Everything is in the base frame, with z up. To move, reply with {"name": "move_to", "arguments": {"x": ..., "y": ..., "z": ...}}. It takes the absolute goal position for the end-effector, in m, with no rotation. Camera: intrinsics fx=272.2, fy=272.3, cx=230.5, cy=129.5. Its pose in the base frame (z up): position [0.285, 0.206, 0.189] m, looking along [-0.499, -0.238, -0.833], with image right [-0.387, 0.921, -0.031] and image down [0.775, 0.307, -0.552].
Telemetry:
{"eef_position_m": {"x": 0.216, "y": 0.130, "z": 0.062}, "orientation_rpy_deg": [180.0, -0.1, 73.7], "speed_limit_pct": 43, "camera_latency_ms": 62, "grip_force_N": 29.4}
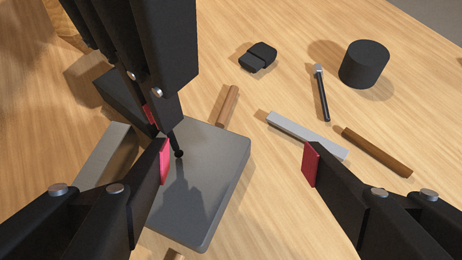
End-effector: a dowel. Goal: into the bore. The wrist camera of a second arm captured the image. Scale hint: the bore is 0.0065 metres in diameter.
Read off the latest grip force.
29.4 N
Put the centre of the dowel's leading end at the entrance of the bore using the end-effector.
{"name": "move_to", "arguments": {"x": 0.216, "y": 0.130, "z": 0.054}}
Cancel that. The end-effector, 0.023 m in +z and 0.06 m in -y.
{"name": "move_to", "arguments": {"x": 0.216, "y": 0.070, "z": 0.085}}
